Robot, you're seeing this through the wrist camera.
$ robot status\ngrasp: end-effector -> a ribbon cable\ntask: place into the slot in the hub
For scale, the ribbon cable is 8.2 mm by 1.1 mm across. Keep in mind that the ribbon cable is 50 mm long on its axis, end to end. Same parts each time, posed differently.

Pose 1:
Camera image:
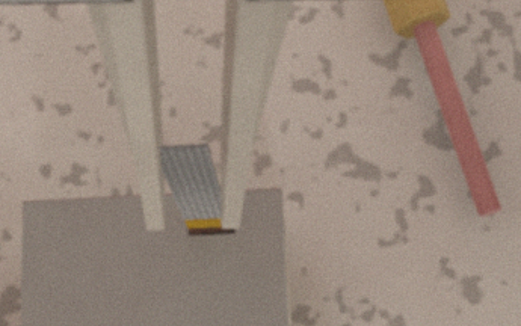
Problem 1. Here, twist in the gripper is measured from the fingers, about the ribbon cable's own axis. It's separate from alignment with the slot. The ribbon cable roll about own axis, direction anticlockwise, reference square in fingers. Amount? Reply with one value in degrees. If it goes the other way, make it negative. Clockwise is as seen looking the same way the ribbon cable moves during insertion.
0

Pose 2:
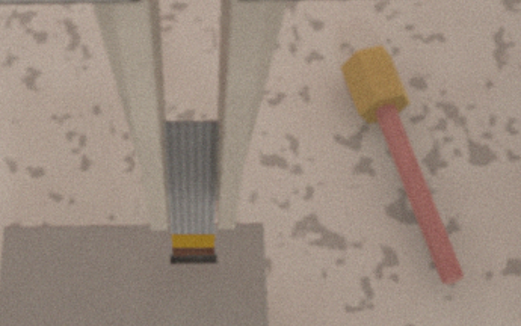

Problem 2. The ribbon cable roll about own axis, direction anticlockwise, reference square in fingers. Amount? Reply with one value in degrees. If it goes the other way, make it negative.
0

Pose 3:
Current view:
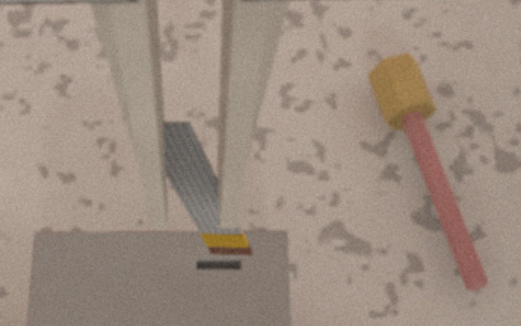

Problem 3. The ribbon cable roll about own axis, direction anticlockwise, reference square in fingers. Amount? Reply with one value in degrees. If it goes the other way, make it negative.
-8

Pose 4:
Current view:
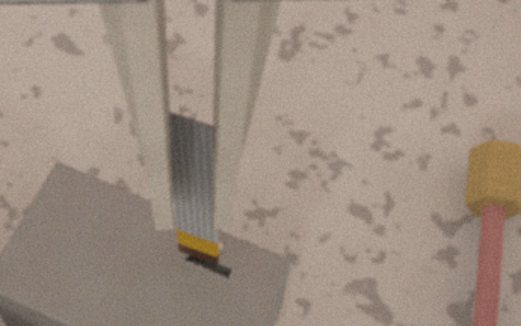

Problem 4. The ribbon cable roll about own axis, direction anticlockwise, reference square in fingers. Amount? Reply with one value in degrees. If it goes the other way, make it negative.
-23

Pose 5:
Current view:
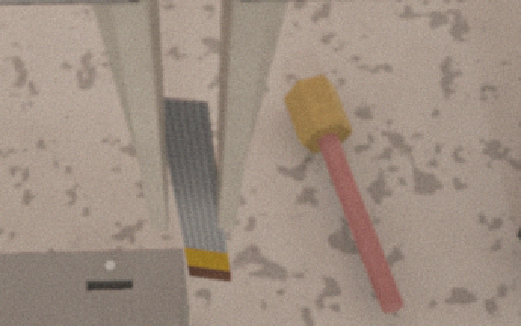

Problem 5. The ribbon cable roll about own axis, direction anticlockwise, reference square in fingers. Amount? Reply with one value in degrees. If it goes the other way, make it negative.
-14

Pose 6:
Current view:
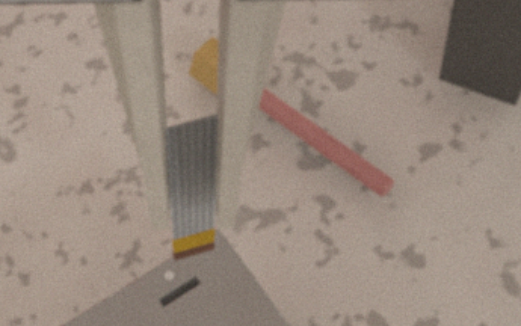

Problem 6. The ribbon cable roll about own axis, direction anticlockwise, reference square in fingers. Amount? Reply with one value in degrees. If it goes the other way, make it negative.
17

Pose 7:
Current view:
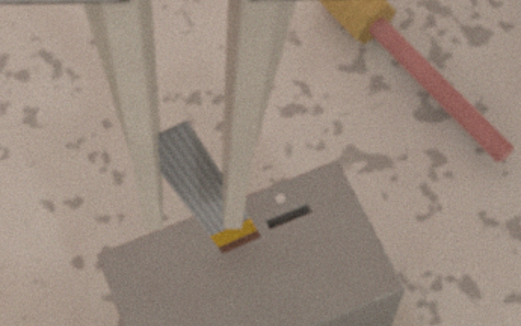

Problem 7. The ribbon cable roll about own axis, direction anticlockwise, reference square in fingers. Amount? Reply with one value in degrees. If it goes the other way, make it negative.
19

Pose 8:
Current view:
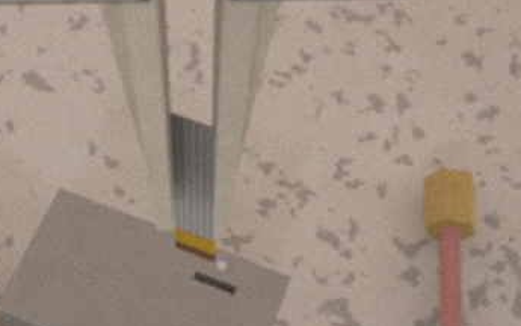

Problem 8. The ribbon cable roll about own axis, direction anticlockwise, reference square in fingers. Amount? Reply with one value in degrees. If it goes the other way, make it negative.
-23
